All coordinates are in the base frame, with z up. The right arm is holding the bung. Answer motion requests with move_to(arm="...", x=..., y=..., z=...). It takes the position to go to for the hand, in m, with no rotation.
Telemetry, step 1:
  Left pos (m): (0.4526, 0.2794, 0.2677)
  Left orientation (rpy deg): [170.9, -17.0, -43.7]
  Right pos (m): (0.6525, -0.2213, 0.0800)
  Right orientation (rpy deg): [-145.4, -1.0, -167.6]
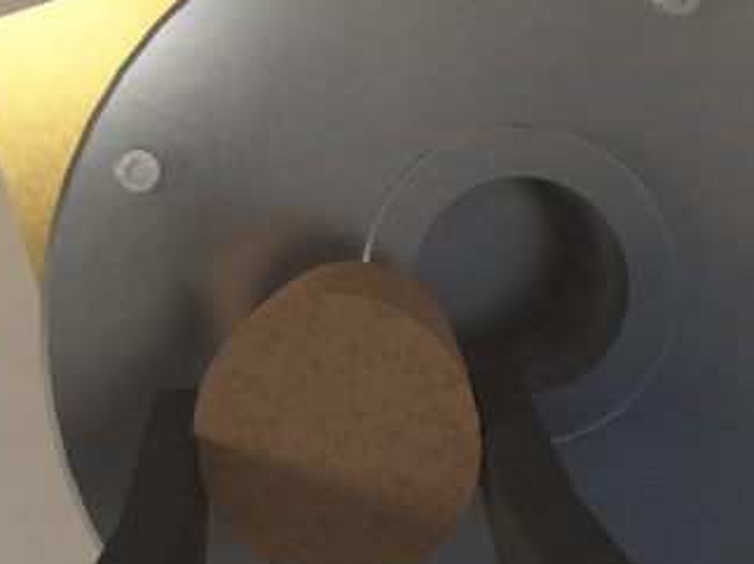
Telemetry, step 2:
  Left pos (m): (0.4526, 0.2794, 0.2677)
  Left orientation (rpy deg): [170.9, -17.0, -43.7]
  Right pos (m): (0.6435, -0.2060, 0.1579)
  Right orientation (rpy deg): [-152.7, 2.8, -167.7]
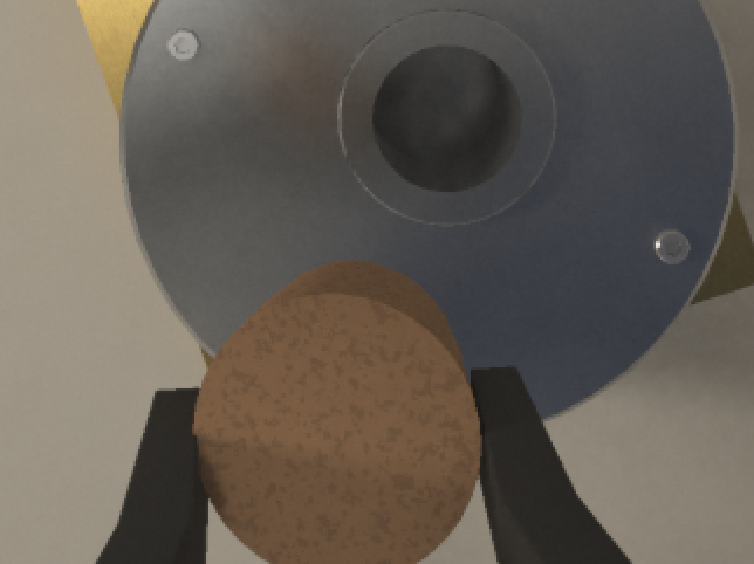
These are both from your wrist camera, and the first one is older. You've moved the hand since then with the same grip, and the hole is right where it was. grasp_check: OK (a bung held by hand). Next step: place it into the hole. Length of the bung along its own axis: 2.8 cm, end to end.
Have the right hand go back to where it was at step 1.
move_to(arm="right", x=0.6525, y=-0.2213, z=0.0800)
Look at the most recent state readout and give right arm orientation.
[-152.7, 2.8, -167.7]
